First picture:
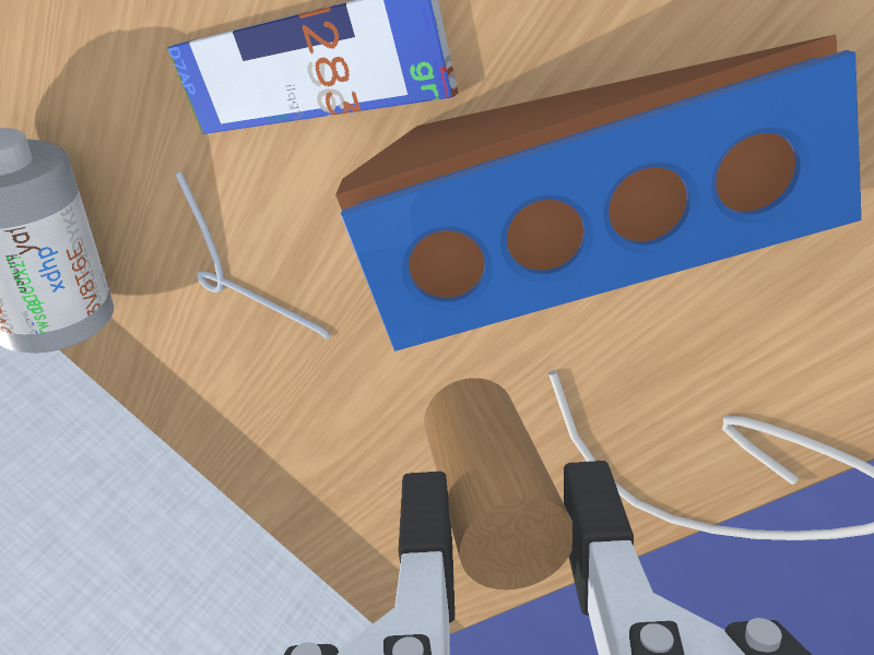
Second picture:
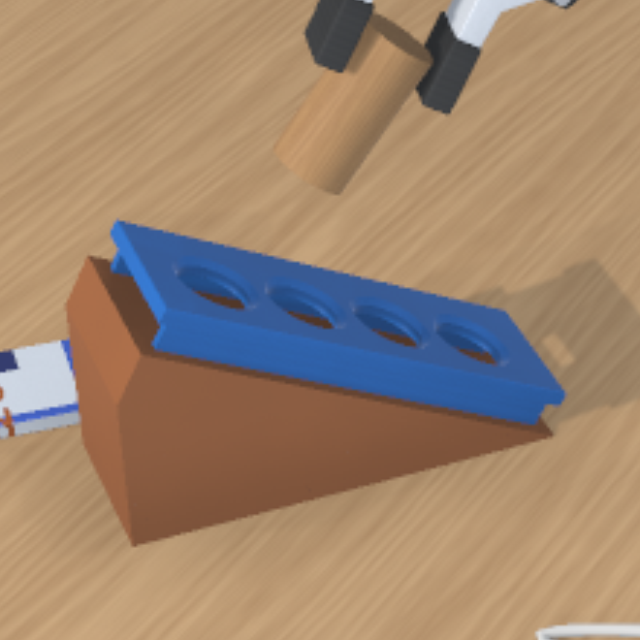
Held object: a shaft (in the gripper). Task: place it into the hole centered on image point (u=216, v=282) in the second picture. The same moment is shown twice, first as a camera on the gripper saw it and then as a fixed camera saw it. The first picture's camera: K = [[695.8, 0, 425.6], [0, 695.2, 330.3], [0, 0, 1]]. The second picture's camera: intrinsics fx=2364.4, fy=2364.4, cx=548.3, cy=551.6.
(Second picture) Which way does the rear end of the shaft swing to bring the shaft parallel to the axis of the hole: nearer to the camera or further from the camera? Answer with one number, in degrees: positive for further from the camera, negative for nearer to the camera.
-4
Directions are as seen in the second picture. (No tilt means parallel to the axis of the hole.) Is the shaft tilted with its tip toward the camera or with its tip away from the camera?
It's tilted 4° with its tip toward the camera.
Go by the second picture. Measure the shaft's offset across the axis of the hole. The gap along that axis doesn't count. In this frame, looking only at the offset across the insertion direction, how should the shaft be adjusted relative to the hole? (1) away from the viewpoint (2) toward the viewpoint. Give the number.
1
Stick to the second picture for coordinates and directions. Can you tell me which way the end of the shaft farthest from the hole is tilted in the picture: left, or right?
Right
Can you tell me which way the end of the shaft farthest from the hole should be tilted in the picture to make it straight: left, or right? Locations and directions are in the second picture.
Left
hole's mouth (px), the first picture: (446, 269)
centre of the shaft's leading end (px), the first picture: (469, 417)
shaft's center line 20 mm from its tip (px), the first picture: (487, 466)
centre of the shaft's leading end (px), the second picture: (307, 168)
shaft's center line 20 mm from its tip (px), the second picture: (347, 110)
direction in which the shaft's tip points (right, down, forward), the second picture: [-0.58, 0.74, 0.34]
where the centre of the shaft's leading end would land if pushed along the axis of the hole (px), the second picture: (235, 318)
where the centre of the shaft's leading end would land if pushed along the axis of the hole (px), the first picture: (461, 324)
